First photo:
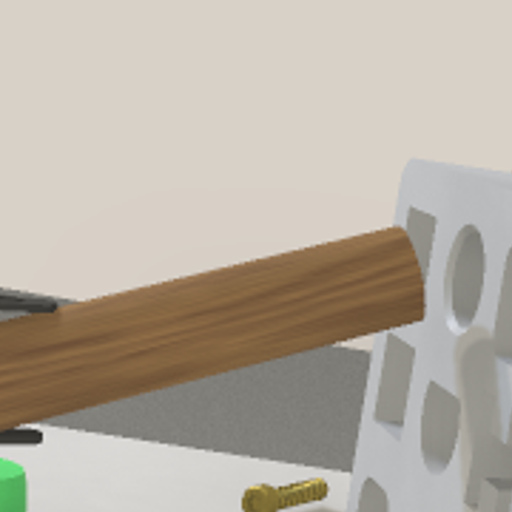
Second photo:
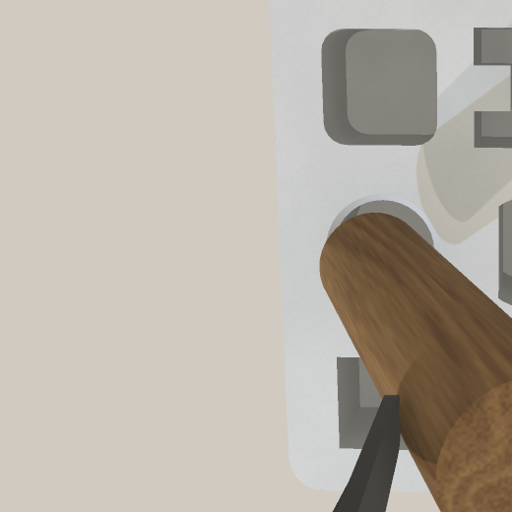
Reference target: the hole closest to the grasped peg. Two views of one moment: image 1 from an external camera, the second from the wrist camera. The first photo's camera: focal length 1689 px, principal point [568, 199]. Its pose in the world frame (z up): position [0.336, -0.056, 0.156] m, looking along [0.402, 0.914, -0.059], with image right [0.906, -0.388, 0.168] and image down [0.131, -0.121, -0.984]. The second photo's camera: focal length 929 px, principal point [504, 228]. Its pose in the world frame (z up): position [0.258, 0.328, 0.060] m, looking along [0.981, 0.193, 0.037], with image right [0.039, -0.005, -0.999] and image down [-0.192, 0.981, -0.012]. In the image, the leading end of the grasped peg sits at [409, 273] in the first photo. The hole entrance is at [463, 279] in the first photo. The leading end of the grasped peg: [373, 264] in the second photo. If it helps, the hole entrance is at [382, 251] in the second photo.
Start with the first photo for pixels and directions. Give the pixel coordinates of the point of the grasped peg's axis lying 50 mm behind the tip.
[230, 318]
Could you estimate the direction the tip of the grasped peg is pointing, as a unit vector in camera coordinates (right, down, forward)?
[0.91, -0.22, 0.34]
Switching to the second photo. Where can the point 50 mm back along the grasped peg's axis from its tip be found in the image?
[418, 323]
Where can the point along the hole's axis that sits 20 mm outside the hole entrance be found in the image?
[369, 268]
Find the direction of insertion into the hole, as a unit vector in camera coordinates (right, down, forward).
[0.04, -0.19, 0.98]
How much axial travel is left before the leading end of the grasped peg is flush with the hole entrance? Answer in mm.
16.0 mm
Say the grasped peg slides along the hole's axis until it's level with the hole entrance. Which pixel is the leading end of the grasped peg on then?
[383, 251]
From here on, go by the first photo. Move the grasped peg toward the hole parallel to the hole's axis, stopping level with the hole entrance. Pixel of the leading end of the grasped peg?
[463, 280]
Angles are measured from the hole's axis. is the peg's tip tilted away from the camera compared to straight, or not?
no
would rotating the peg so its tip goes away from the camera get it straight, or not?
yes
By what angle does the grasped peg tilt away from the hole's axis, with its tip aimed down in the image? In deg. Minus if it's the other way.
-20
